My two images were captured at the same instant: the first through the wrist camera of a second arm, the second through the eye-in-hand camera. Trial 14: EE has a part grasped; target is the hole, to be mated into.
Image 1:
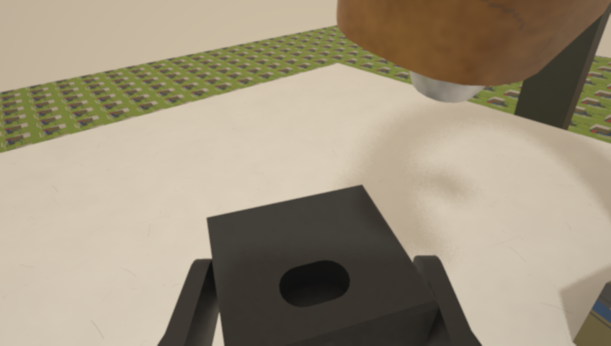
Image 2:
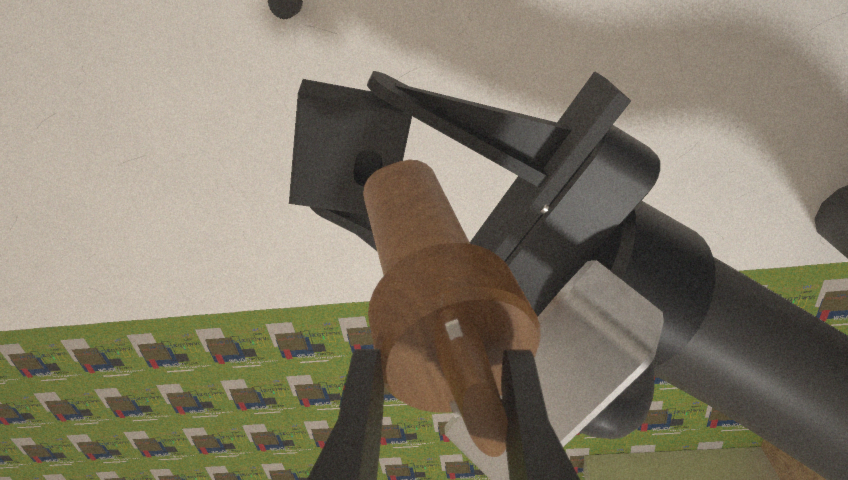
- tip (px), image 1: [451, 78]
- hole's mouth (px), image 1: [314, 282]
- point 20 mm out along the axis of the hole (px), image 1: [316, 206]
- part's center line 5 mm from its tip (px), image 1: [467, 34]
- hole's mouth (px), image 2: [367, 168]
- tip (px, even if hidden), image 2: [403, 199]
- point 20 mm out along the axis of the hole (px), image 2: [368, 198]
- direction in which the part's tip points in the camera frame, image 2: [-0.22, -0.58, 0.79]
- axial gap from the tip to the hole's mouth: 4.21 cm
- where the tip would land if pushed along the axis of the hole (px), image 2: [395, 135]
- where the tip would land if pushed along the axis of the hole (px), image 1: [394, 295]

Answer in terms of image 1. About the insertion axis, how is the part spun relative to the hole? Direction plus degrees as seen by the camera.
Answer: CCW 28°

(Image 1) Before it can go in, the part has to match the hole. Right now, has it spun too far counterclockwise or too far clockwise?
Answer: counterclockwise

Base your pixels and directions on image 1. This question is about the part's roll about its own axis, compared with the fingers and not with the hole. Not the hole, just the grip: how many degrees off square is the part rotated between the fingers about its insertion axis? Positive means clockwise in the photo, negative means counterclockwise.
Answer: -14°

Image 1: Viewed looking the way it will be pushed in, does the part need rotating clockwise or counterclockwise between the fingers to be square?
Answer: clockwise

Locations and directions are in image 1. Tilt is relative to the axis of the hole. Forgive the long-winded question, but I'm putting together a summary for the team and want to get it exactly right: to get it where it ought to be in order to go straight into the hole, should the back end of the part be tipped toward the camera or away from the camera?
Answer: Away

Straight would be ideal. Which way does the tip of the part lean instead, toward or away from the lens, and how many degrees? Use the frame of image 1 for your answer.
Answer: Away from the lens, 7°

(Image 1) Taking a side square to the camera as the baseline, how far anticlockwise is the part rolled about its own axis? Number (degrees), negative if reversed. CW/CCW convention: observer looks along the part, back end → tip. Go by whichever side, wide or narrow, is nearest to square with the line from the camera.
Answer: -20

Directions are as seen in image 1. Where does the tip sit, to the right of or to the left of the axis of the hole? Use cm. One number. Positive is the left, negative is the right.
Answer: -1.47

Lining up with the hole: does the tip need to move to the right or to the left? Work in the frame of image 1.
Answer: left
